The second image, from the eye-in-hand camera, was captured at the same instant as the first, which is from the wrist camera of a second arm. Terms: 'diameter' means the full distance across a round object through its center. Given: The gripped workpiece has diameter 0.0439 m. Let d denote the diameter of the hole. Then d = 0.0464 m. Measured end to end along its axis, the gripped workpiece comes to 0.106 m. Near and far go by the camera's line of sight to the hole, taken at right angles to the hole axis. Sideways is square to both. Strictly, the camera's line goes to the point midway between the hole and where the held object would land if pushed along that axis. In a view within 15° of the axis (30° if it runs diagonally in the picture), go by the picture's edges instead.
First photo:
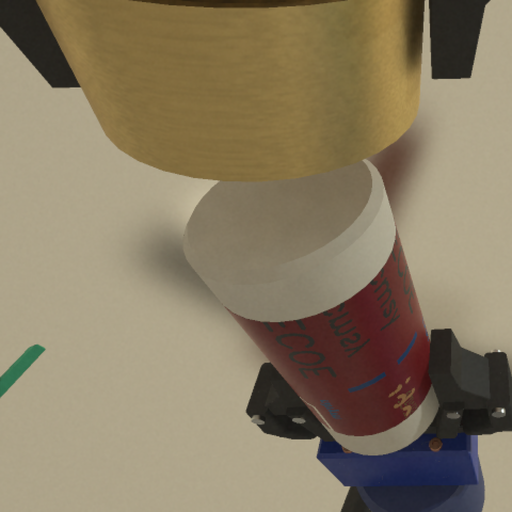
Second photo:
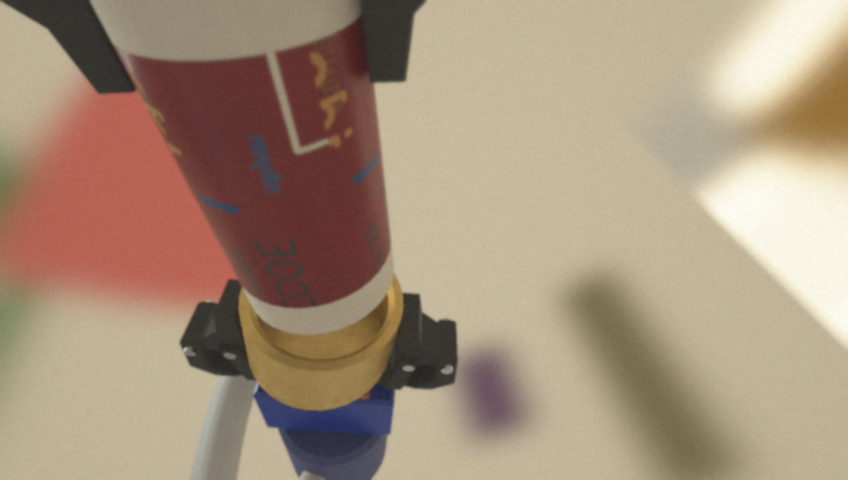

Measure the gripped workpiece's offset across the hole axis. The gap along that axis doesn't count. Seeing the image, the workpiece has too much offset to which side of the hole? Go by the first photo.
The left

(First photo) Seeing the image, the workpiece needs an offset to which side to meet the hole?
The right

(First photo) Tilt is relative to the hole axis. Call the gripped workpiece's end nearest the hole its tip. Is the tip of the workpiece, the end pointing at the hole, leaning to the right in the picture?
No

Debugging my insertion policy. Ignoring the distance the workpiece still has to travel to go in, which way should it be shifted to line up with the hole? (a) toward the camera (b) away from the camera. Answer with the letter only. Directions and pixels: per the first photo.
b
